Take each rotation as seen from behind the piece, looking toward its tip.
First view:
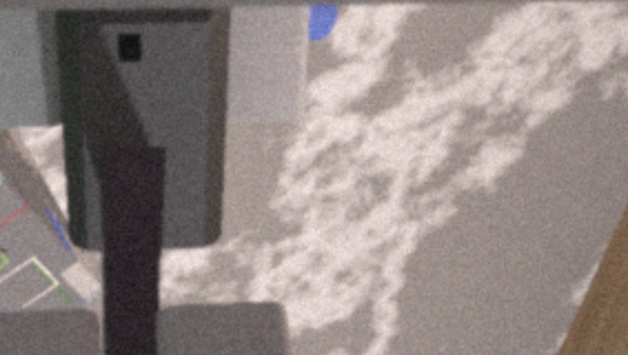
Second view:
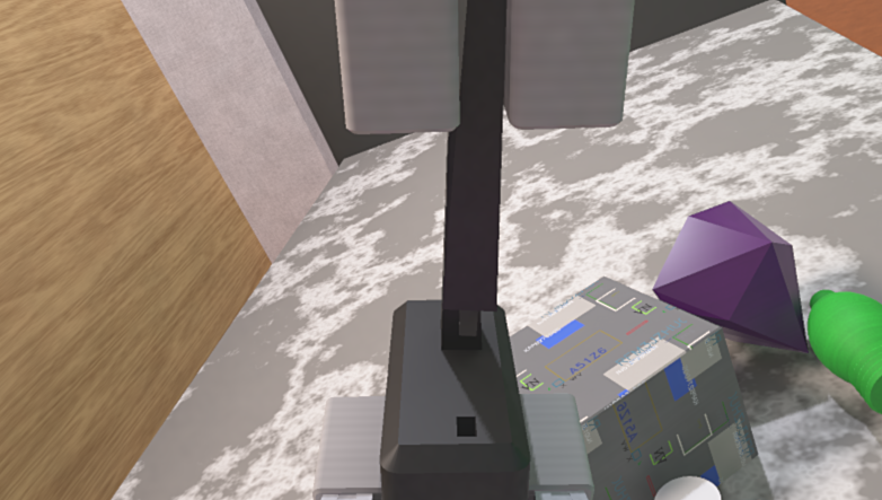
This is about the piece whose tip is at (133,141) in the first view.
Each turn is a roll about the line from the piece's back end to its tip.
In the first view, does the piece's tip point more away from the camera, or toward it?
Away
